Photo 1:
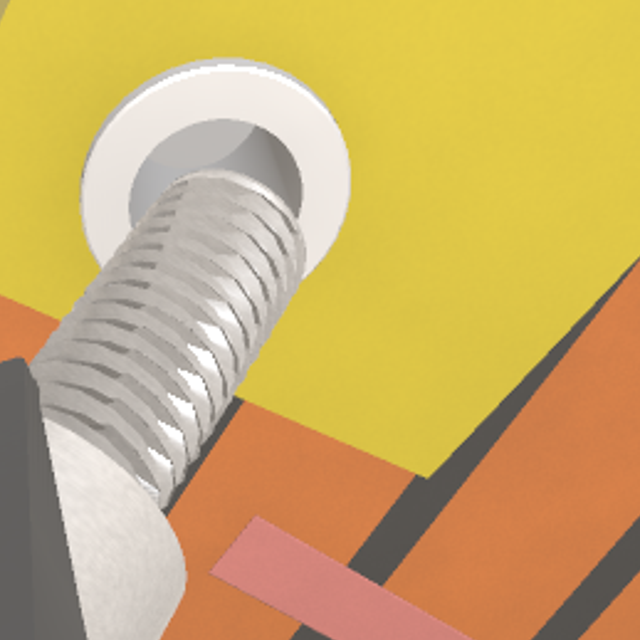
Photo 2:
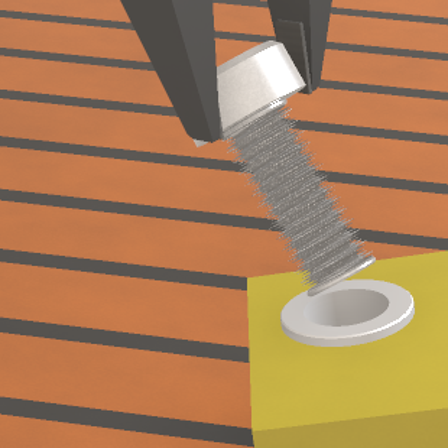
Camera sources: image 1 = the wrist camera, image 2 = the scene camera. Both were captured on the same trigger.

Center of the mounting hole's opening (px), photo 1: (215, 204)
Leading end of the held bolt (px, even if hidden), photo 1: (230, 239)
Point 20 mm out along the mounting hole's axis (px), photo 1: (235, 288)
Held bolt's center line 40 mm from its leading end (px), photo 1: (72, 471)
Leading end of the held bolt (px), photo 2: (342, 279)
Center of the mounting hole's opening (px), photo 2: (346, 307)
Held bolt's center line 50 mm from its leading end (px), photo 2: (245, 106)
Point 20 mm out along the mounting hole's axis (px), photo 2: (336, 235)
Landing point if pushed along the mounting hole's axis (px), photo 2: (346, 308)
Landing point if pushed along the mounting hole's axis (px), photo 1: (221, 206)
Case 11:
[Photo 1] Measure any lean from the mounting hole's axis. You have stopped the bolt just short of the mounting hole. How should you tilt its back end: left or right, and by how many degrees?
Right, 30°
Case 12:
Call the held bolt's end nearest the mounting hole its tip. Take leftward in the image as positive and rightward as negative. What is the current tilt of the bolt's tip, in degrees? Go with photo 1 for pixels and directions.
-30°
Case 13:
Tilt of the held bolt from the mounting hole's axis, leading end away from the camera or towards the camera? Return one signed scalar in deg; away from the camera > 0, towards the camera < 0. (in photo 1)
-1
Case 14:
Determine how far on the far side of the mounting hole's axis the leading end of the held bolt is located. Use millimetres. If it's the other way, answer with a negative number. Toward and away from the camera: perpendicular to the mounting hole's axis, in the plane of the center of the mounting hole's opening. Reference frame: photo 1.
1
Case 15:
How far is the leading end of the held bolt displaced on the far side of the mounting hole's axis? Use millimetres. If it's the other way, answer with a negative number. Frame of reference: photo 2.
-1
